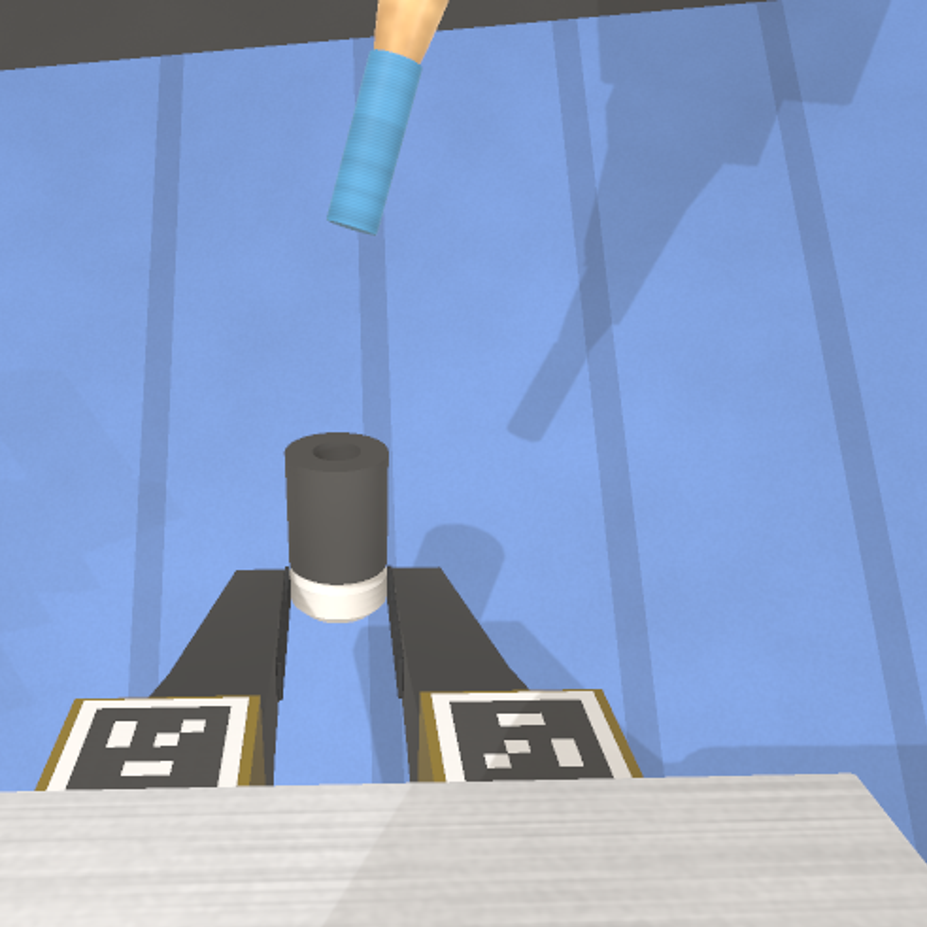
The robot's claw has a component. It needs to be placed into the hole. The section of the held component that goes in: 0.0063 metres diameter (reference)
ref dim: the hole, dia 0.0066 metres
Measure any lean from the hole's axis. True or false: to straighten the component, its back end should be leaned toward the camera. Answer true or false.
true
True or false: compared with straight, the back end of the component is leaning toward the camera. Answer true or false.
false
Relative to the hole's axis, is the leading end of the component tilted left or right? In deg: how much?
16.3° left
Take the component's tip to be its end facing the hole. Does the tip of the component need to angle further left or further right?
Further right
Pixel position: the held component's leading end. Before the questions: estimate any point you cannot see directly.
[351, 228]
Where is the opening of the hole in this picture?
[336, 451]
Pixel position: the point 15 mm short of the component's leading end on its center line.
[386, 94]
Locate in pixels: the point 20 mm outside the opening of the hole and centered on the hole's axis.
[334, 300]
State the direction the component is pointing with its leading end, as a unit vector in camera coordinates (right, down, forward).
[-0.28, 0.93, 0.26]
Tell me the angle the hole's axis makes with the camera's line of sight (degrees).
67.7
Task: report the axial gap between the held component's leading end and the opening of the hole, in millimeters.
28.7
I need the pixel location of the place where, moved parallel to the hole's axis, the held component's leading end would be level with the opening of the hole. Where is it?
[352, 453]
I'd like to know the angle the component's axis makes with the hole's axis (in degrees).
21.2
